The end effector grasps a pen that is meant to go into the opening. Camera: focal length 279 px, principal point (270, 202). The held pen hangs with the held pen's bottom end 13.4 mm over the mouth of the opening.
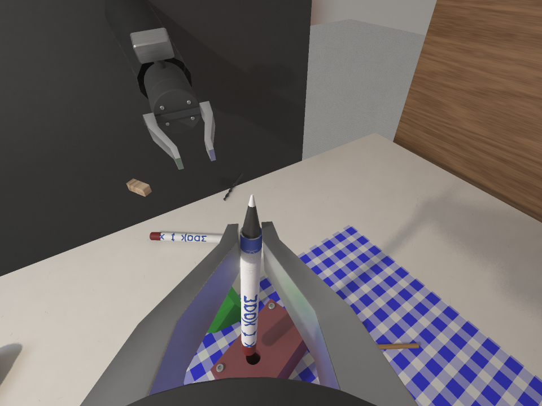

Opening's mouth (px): (253, 356)
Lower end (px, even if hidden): (248, 348)
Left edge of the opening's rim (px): (245, 358)
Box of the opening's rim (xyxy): [245, 348, 260, 364]
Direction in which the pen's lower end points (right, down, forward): [-0.06, 0.78, 0.62]
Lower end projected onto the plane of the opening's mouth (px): (250, 355)
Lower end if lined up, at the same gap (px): (252, 350)
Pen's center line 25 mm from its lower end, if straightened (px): (245, 335)
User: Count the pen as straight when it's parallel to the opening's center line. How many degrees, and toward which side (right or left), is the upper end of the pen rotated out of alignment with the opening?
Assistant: 6° to the right
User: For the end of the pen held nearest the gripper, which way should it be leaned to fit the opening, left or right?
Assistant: left
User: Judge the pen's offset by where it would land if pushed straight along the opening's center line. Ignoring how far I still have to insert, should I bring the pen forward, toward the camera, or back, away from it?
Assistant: I should bring it forward.
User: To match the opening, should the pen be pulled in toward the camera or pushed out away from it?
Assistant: Pulled in
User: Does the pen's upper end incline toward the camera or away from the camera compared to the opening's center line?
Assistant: Away
